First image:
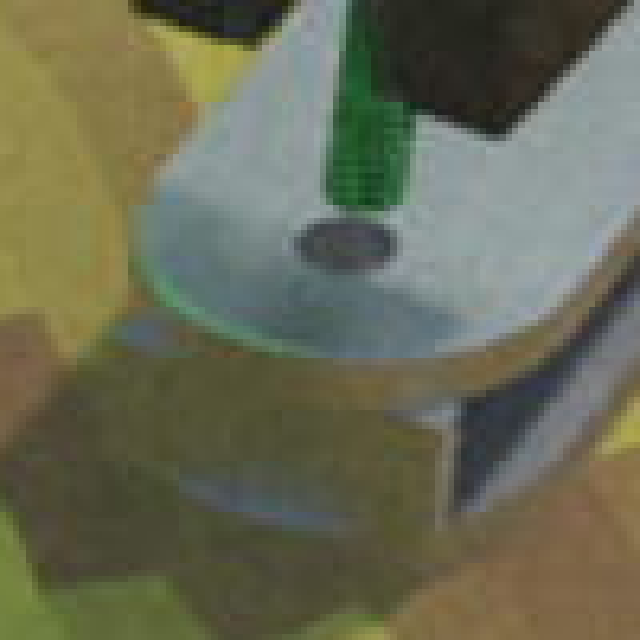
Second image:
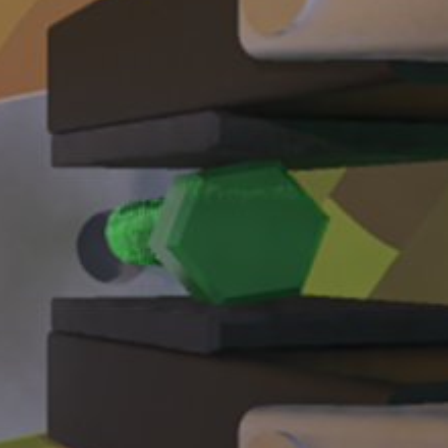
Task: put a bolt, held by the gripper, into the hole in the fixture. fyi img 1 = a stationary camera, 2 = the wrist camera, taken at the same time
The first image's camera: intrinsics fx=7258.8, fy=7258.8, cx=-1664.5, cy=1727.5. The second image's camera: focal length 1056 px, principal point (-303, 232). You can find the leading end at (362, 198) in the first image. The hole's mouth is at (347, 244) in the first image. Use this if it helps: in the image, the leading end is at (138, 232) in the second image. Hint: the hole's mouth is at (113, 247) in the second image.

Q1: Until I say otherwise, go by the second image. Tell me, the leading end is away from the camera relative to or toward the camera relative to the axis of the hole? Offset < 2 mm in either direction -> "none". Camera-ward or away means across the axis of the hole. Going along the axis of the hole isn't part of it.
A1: none

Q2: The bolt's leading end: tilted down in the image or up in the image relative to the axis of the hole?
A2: up

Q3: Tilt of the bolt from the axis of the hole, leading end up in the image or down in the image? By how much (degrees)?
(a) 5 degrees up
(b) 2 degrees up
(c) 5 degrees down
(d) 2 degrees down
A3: b

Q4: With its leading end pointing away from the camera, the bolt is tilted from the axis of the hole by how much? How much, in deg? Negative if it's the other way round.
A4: +8
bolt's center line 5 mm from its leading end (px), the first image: (372, 133)
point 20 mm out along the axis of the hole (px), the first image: (368, 2)
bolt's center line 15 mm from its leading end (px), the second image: (193, 232)
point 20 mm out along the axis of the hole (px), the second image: (219, 240)
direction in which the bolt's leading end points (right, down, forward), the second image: [0.13, 0.00, 0.99]
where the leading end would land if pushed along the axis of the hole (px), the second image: (117, 234)
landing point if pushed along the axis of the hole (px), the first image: (357, 252)

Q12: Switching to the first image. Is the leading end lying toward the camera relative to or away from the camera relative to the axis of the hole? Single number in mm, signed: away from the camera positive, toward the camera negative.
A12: -1.0

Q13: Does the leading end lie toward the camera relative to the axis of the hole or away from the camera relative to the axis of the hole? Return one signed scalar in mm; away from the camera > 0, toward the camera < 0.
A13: -1.0
